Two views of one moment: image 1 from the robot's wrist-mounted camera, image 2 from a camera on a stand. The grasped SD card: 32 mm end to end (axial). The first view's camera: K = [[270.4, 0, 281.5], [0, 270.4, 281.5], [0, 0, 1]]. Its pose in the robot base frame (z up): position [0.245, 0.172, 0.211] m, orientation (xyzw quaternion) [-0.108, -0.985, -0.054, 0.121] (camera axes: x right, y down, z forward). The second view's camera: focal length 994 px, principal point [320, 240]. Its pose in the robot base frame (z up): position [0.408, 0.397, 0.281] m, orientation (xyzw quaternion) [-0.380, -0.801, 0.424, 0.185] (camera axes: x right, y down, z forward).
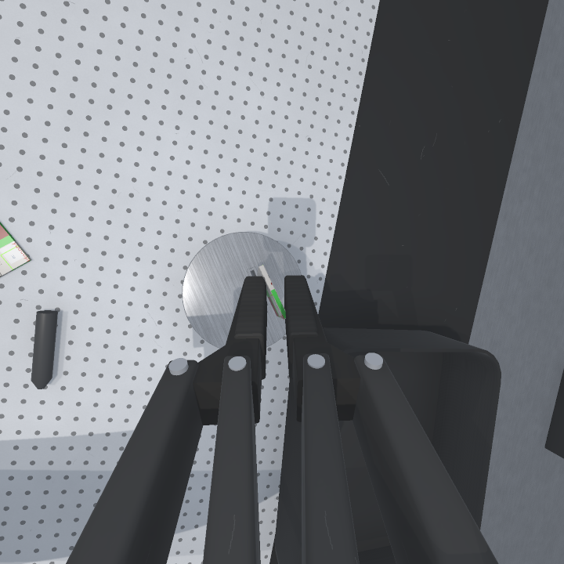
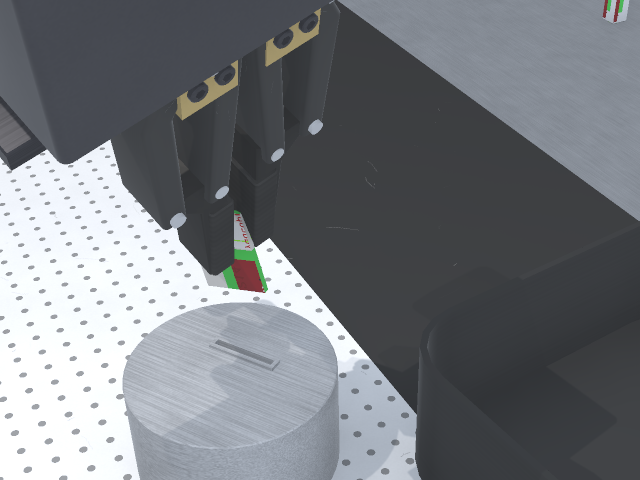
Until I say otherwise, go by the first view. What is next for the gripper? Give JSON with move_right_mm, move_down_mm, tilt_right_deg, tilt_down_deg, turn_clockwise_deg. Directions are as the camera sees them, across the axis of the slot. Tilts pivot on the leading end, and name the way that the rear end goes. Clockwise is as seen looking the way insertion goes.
{"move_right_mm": 0.1, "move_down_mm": -0.1, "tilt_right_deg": 8, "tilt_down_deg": 9, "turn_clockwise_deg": 3}
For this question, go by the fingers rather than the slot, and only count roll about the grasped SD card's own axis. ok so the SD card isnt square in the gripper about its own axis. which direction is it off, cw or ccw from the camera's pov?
ccw
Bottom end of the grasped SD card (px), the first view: [268, 294]
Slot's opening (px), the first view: [259, 288]
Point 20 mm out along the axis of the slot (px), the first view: [265, 292]
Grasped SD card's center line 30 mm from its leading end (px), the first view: [273, 292]
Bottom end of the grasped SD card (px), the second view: [237, 287]
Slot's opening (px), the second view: [244, 351]
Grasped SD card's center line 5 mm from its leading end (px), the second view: [233, 276]
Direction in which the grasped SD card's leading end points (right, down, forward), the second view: [0.23, 0.82, 0.52]
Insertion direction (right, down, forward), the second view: [0.03, 0.82, 0.57]
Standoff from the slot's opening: 29.3 mm
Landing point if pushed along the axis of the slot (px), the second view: [243, 352]
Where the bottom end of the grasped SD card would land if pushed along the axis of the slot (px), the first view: [259, 288]
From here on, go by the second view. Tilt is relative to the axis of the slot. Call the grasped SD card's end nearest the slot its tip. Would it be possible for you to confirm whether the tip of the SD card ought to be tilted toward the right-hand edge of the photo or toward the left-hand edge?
It ought to be tilted toward the left-hand edge.
